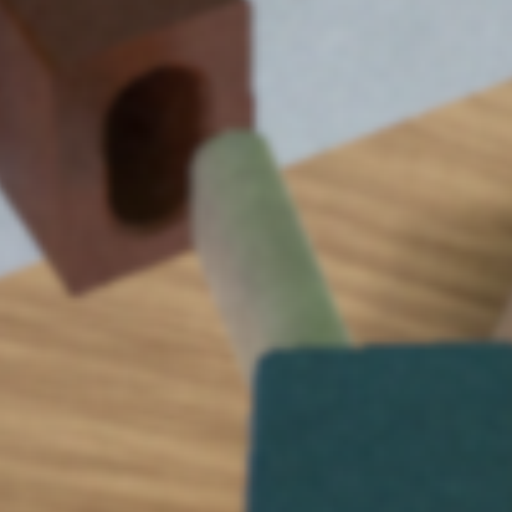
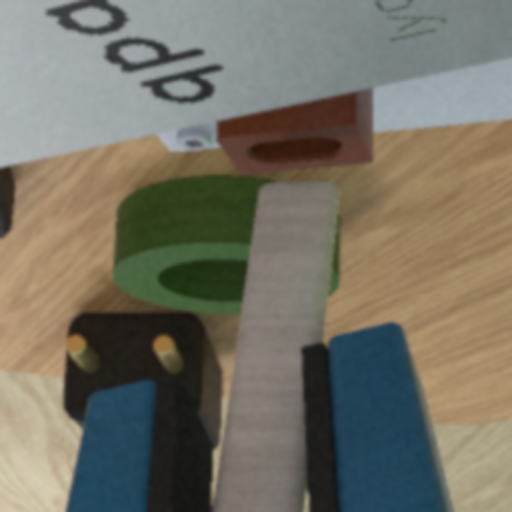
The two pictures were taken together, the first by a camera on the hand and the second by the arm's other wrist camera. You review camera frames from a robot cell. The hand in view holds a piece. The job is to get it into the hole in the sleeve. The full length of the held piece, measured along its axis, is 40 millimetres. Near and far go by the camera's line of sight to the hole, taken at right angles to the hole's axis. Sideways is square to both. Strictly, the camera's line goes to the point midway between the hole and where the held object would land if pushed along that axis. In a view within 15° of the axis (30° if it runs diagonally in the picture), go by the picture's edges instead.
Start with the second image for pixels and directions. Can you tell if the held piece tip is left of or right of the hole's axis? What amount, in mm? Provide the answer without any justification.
right, 0.4 mm

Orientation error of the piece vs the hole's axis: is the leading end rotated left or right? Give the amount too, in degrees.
right, 6°

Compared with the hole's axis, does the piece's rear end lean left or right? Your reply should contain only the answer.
left

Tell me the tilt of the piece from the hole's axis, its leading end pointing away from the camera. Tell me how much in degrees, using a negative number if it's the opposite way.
10

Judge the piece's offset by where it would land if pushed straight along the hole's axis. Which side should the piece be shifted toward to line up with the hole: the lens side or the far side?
the lens side
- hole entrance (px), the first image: [158, 152]
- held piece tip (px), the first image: [228, 188]
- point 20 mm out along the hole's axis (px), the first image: [407, 498]
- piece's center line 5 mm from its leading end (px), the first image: [265, 281]
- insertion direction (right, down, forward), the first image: [-0.51, -0.67, 0.54]
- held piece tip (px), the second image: [300, 187]
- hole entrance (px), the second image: [295, 150]
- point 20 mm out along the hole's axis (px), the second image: [292, 355]
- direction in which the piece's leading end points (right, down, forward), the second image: [0.12, -0.87, 0.47]
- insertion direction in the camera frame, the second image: [0.02, -0.95, 0.32]
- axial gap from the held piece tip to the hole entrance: 3.1 mm
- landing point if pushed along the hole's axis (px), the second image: [300, 157]
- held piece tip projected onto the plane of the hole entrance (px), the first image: [191, 138]

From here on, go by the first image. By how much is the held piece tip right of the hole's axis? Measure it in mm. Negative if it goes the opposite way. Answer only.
1.4

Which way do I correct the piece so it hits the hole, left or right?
left
